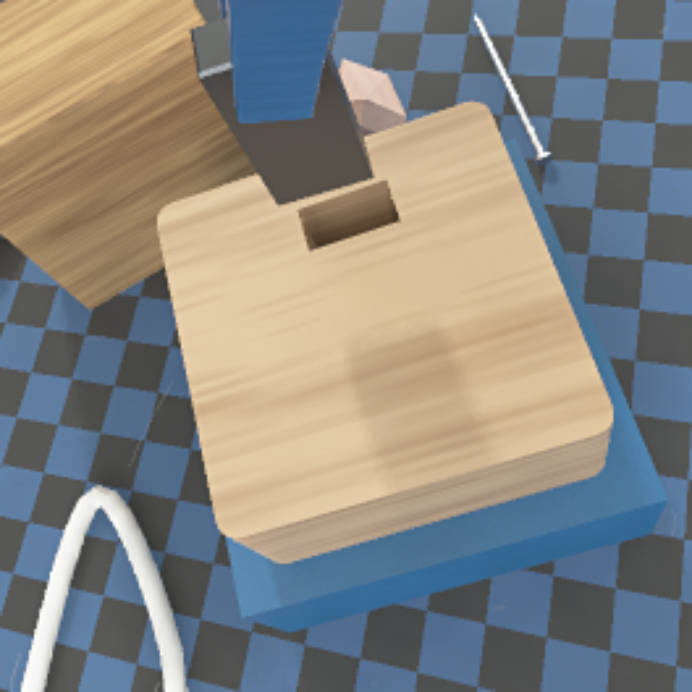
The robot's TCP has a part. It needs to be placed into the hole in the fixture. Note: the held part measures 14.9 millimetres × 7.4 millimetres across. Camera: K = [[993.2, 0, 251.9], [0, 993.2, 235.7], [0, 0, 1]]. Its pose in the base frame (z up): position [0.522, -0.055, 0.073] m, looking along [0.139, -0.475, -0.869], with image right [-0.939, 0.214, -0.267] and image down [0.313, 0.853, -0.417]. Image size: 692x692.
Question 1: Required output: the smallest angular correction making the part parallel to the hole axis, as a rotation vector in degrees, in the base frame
[1, -1, 0]

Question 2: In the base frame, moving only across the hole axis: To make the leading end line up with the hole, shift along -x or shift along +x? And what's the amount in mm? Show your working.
Move right ≈ 1.2 mm, along [-1.00, -0.09, 0.00]
Move to the far side ≈ 0.4 mm, along [0.09, -1.00, 0.00]
x: 1.2 × -1.0 + 0.4 × 0.09 = -1.2 mm
Answer: -x, 1.2 mm

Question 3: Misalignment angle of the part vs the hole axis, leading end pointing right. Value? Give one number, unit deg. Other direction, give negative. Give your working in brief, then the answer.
Leading end at (321, 172)
10 mm back along its center line: (305, 140)
If it were straight, that would be at (307, 139)
The difference has a component of 1.7 px left
At about 7.08 px/mm, that's 1.7 / 7.08 = 0.2 mm
Its top leans asin(0.2 / 10) = 1° that way, so its leading end points right
Answer: 1

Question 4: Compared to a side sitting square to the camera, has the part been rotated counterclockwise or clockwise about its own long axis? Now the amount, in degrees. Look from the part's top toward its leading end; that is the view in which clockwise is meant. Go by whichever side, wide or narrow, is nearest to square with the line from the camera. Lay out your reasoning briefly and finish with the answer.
Across its leading end, its midline runs from (277, 185) to (366, 159)
Square to the camera, that would run from (280, 193) to (363, 151)
So it's rolled about 12° clockwise
Answer: Clockwise, 12°

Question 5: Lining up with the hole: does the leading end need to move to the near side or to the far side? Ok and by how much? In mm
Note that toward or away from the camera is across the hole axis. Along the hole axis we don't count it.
Far side, 0.4 mm

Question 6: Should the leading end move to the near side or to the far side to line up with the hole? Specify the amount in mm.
Far side, 0.4 mm

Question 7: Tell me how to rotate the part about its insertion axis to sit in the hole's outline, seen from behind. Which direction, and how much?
Counterclockwise, 3 degrees

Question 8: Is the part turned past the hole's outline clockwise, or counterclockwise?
clockwise

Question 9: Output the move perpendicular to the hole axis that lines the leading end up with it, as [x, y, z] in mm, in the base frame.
[-1.1, -0.5, 0.0]
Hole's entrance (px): (348, 215)
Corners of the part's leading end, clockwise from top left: (273, 167), (361, 141), (371, 177), (281, 203)
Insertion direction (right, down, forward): [0.27, 0.42, 0.87]
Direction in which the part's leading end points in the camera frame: [0.28, 0.39, 0.87]
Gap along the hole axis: 16.5 mm
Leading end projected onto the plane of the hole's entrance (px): (342, 219)
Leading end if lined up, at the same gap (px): (327, 167)
